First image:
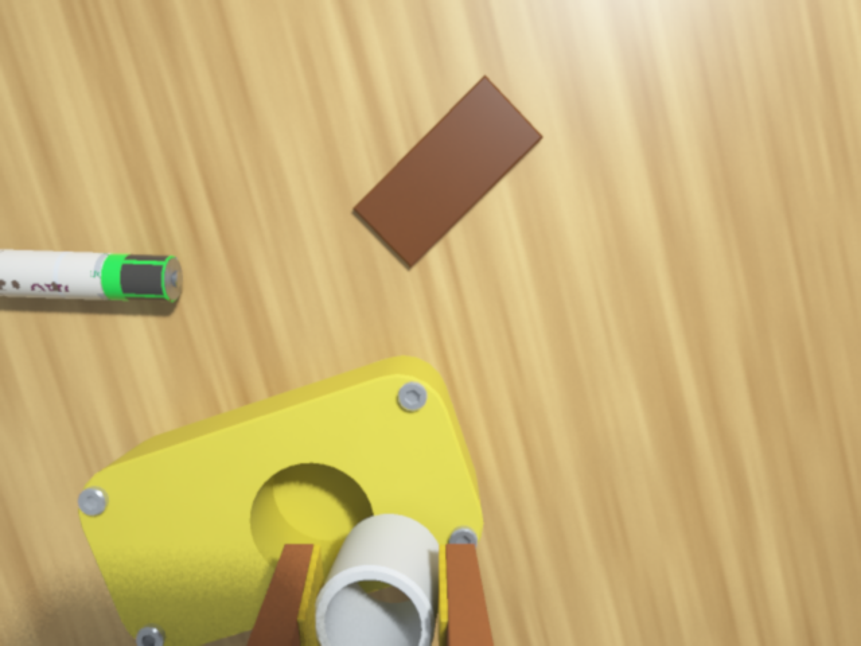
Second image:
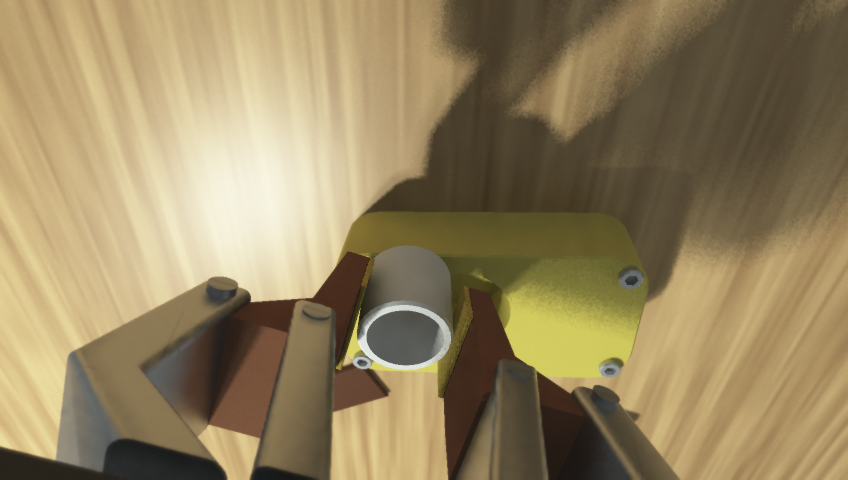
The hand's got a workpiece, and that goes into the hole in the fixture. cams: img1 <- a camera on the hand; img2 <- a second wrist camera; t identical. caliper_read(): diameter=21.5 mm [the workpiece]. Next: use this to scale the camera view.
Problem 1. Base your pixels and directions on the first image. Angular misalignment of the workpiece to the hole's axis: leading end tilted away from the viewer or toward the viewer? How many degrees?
toward, 1.6 deg

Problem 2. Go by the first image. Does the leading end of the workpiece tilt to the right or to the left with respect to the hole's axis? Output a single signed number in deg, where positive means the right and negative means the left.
+4.2

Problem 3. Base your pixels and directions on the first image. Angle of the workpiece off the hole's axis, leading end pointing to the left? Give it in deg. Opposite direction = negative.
-4.2

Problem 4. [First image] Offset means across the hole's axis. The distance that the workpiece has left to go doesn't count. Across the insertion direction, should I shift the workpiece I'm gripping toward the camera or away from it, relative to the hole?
I should shift it toward the camera.
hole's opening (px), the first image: (312, 523)
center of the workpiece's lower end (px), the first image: (391, 563)
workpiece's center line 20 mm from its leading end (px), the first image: (373, 624)
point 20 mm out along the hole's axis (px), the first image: (288, 574)
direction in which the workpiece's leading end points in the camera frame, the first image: [0.10, -0.13, 0.99]
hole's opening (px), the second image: (461, 311)
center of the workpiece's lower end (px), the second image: (408, 280)
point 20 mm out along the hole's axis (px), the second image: (459, 369)
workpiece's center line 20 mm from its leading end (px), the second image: (405, 338)
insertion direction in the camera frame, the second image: [0.08, -0.56, 0.82]
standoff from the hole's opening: 2 mm
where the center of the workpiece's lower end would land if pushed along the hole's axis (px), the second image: (409, 274)
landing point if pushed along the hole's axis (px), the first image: (392, 558)
